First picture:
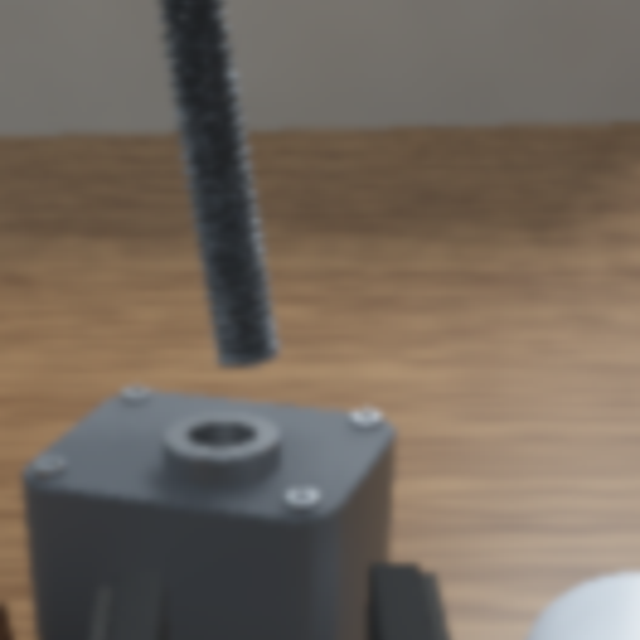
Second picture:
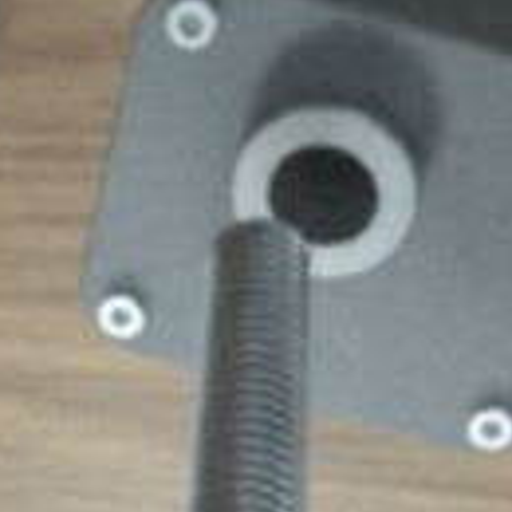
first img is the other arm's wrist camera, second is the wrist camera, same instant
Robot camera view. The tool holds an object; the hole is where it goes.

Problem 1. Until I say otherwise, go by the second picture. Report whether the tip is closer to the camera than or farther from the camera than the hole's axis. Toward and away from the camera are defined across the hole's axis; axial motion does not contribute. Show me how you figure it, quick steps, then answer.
The second picture: tip at (258, 260), hole at (322, 196)
The first picture: tip at (248, 359), hole at (221, 434)
Let g be the gap along the axis, d the offset away from the second picture's camera, and s the offset to the right in the second picture
s ≈ -3.9 mm
In the second picture it looks 7.3 mm out along the axis: 0.5 g + 0.87 d + 0.02 s = 7.3
In the first picture it looks 11.0 mm out along the axis: 0.93 g + 0.33 d + 0.14 s = 11.0
Solving: g = 11.8 mm, d = 1.7 mm
Final answer: Farther
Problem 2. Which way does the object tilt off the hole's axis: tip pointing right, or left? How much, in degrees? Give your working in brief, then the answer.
Tip at (258, 260)
30 mm back along its center line: (249, 447)
If it were straight, that would be at (194, 443)
The difference has a component of 53.2 px right
At about 11.83 px/mm, that's 53.2 / 11.83 = 4.5 mm
Its tail end leans asin(4.5 / 30) = 9° that way, so its tip points left
Final answer: 9° left
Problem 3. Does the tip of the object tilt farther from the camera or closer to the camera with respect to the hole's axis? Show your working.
Tip at (258, 260)
30 mm back along its center line: (249, 447)
If it were straight, that would be at (194, 443)
The difference has a component of 10.8 px closer to the camera
At about 9.57 px/mm, that's 10.8 / 9.57 = 1.1 mm
Its tail end leans asin(1.1 / 30) = 2° that way, so its tip points farther from the camera
Final answer: Farther
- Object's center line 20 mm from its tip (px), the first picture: (226, 224)
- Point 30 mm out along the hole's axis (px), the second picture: (268, 365)
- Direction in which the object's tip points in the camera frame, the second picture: [0.09, -0.70, 0.71]
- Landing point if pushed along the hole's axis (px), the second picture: (280, 198)
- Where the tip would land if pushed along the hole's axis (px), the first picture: (248, 433)
